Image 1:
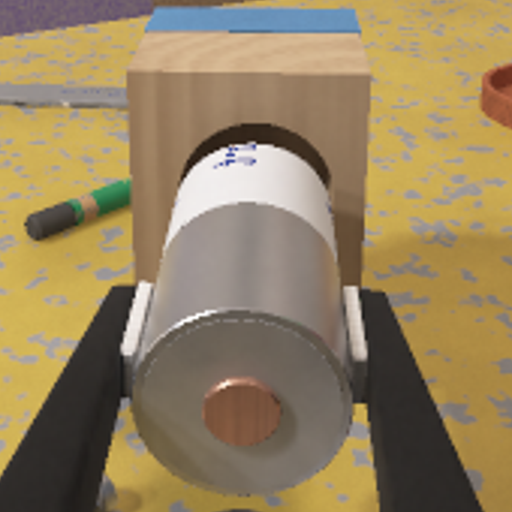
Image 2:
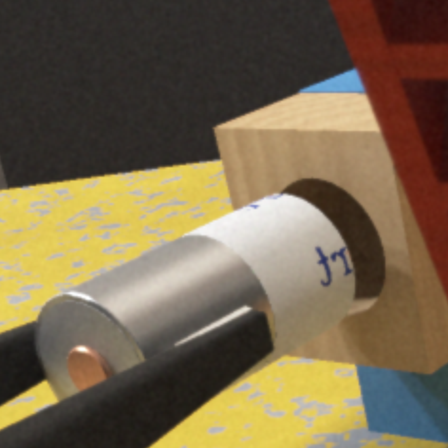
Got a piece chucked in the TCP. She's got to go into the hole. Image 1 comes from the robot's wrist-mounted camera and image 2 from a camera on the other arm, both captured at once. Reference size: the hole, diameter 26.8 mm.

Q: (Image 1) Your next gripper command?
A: It's lined up and straight, so guide it straight in.
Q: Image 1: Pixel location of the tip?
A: (252, 215)
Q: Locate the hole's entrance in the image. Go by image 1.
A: (255, 195)
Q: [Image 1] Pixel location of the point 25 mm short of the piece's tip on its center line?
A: (248, 294)
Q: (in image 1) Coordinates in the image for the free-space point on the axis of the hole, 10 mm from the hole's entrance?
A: (254, 221)
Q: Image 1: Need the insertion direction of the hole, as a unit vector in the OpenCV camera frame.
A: [0.04, -0.32, 0.95]
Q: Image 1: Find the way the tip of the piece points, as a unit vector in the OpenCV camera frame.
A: [0.04, -0.32, 0.95]
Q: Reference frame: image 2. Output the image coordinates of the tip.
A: (298, 262)
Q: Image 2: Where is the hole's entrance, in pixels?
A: (327, 248)
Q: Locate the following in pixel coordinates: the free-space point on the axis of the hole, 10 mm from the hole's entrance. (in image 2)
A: (292, 266)
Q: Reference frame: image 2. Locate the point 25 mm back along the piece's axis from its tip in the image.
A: (203, 313)
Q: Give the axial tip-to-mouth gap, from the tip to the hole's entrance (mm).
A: 7.8 mm
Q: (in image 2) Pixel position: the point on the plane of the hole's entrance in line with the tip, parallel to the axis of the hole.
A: (326, 248)
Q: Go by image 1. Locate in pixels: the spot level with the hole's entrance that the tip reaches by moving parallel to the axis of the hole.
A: (254, 195)
